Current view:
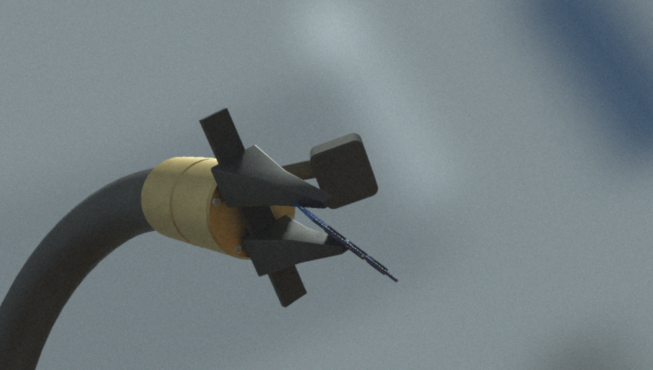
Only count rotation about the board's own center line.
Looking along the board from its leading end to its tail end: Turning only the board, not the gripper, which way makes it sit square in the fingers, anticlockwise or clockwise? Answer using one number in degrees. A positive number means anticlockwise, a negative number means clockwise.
-30
